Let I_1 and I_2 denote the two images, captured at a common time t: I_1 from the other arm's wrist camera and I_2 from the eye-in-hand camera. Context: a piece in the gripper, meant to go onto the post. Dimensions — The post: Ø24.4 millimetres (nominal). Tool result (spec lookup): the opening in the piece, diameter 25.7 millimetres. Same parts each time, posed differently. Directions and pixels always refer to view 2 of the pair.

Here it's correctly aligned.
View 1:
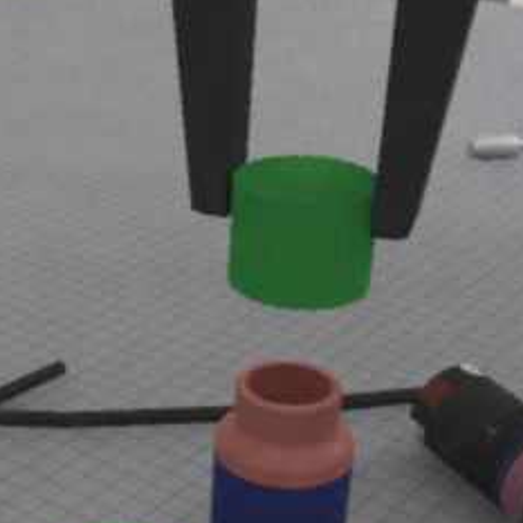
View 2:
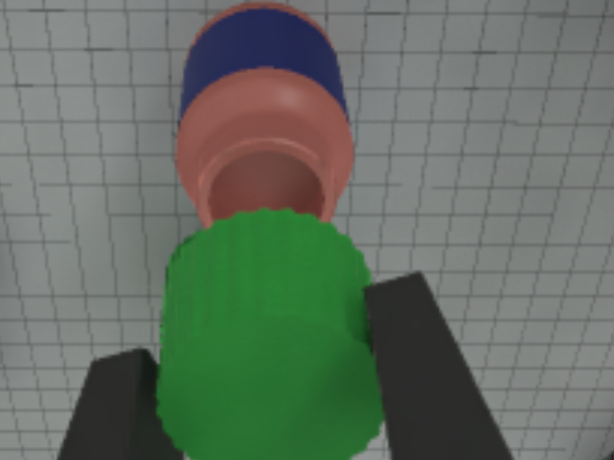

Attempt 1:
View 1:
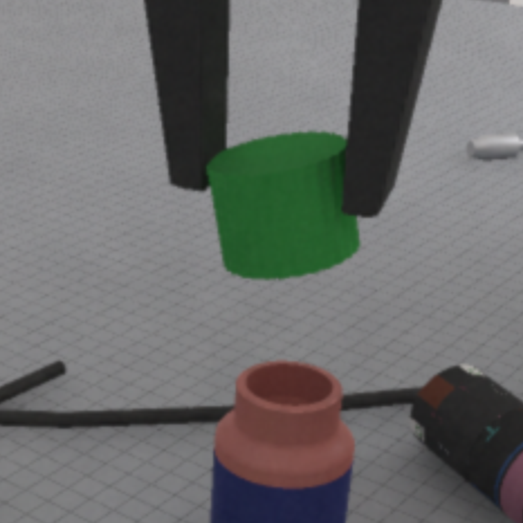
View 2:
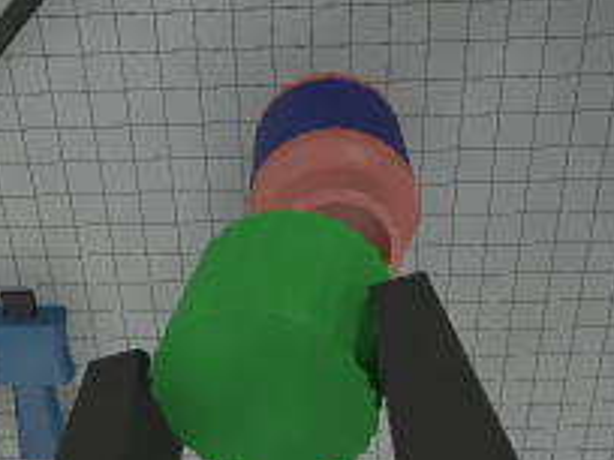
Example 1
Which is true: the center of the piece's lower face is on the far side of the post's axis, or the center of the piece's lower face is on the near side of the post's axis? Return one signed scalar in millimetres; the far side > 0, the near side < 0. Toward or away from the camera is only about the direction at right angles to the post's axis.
-8.1

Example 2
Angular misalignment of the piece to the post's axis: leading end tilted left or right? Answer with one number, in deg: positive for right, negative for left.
12

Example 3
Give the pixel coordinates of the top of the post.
(336, 252)

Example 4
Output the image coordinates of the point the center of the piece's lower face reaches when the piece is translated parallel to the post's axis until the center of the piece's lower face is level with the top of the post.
(295, 213)

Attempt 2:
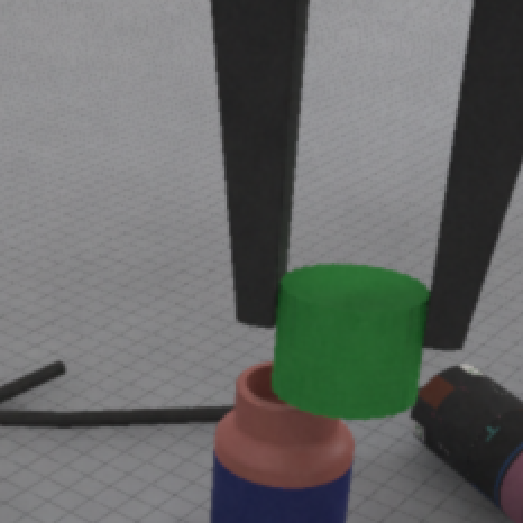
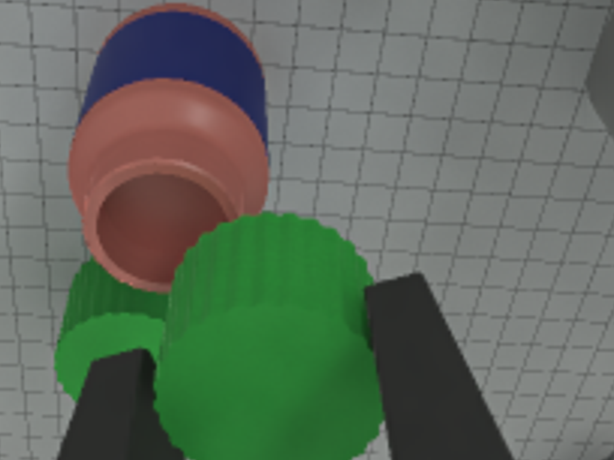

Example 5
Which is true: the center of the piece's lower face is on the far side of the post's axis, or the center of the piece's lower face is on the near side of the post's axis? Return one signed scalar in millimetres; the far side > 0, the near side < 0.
7.0

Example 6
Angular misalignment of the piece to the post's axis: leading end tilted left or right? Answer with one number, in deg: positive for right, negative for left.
2

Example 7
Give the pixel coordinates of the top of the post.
(162, 231)

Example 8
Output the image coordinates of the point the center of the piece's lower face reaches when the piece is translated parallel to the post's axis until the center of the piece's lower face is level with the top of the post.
(271, 272)
